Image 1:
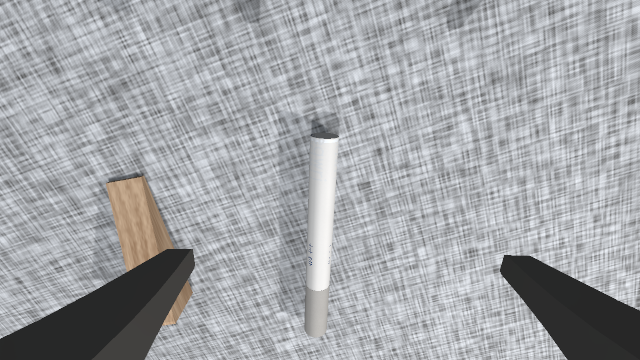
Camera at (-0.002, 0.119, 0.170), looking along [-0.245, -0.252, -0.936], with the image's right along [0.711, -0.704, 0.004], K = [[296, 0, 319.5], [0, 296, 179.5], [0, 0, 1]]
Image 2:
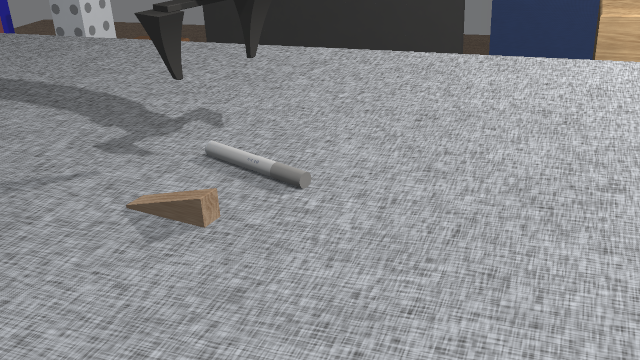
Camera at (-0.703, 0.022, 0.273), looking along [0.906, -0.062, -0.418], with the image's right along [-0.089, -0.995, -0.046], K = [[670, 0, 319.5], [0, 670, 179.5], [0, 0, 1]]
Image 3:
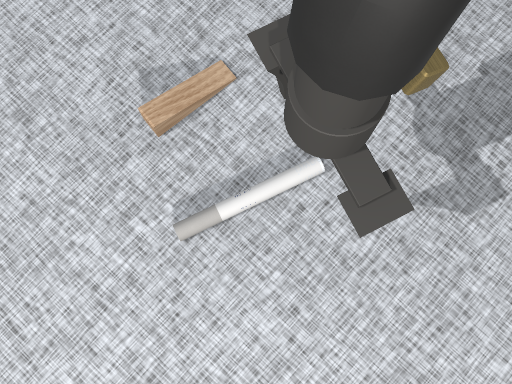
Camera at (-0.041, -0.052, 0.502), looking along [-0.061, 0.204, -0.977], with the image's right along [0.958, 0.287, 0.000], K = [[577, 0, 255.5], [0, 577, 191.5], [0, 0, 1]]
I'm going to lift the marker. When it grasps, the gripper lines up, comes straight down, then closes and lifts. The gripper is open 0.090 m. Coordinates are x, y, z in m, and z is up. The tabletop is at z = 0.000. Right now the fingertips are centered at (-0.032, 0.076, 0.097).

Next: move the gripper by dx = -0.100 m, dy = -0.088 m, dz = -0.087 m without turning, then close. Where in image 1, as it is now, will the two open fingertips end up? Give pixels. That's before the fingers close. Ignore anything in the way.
(256, 341) and (380, 343)

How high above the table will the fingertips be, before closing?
0.011 m

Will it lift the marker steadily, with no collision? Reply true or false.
false

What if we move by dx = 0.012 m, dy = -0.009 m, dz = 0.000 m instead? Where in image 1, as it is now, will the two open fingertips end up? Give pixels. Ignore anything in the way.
(244, 251) and (553, 256)

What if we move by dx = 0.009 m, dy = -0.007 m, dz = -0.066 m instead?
(267, 175) and (447, 179)

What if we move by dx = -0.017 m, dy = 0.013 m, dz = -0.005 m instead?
(131, 254) and (423, 259)

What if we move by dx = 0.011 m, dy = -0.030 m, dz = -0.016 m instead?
(297, 262) and (547, 267)

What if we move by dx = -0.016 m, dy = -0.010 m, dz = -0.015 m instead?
(206, 276) and (457, 280)

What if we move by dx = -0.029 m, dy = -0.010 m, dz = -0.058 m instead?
(219, 234) and (396, 238)

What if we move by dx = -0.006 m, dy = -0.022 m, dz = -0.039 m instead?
(262, 241) and (466, 245)
